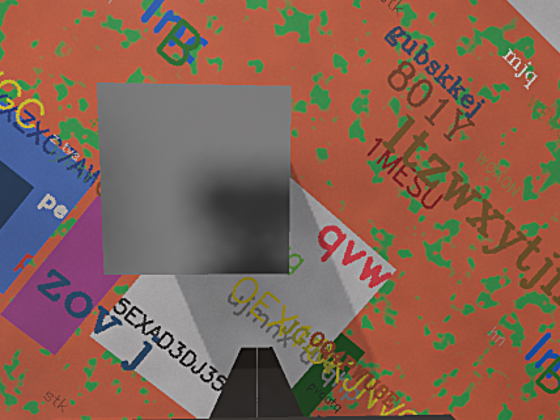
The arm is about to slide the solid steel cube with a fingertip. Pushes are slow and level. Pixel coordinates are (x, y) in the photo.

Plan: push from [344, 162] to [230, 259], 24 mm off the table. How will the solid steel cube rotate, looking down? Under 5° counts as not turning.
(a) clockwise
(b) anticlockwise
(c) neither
a
